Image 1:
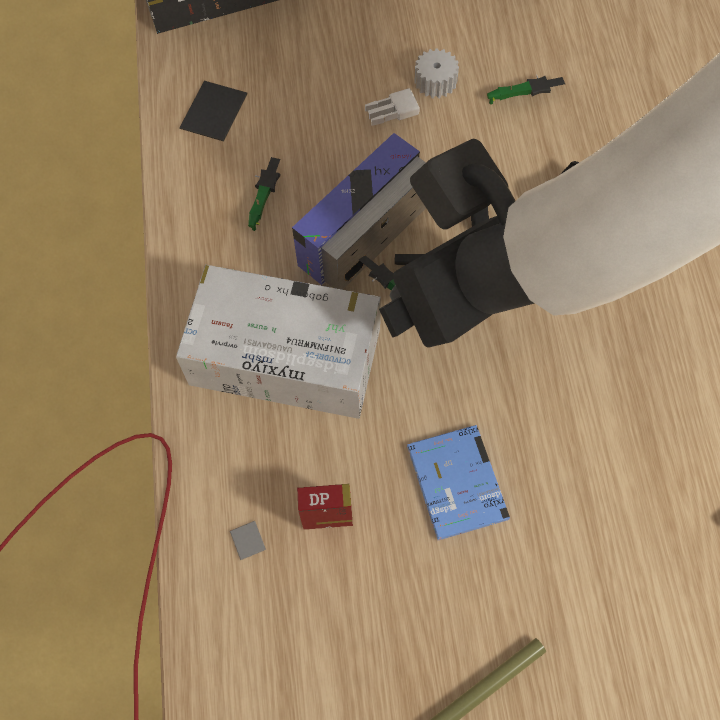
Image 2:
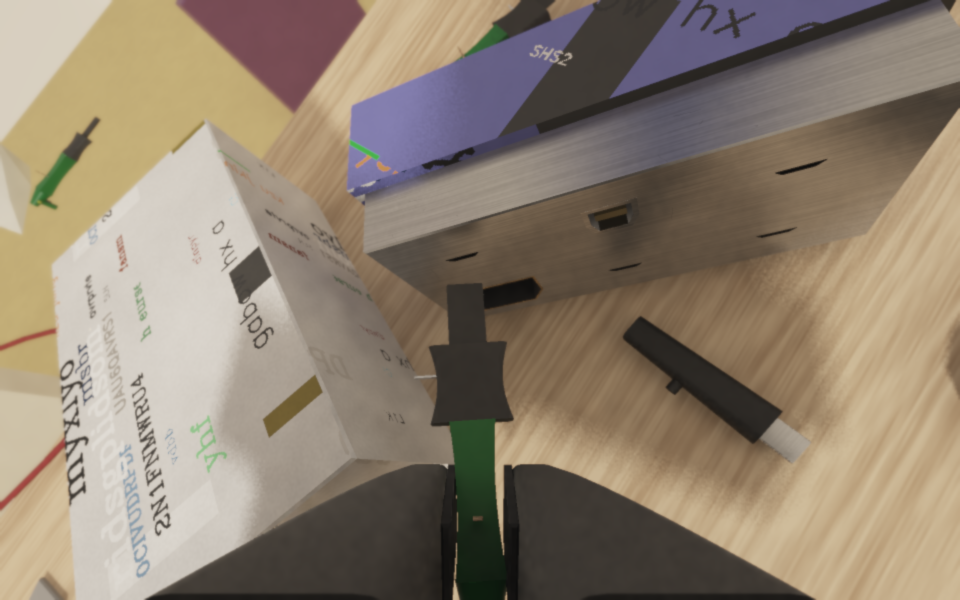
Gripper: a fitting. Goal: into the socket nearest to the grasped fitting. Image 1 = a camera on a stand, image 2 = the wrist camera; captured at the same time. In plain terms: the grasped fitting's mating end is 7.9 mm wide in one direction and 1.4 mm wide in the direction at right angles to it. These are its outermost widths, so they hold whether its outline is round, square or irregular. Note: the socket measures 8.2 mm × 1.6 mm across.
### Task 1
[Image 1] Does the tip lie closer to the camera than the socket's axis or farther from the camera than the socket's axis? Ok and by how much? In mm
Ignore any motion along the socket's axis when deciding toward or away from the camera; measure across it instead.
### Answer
Closer, 0.1 mm
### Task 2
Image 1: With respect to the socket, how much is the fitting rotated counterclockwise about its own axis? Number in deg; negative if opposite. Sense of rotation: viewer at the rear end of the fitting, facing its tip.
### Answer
-23.0
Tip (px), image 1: (361, 258)
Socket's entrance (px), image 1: (354, 252)
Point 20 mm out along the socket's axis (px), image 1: (374, 268)
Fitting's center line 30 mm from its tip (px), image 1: (392, 282)
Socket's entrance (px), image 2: (462, 257)
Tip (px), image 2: (464, 284)
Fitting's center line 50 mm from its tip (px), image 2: (479, 537)
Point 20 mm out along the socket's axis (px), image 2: (468, 341)
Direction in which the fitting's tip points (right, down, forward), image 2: [-0.07, -0.92, 0.38]
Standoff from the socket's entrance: 6.9 mm
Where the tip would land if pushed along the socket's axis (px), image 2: (462, 257)
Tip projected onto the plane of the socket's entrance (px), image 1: (354, 252)
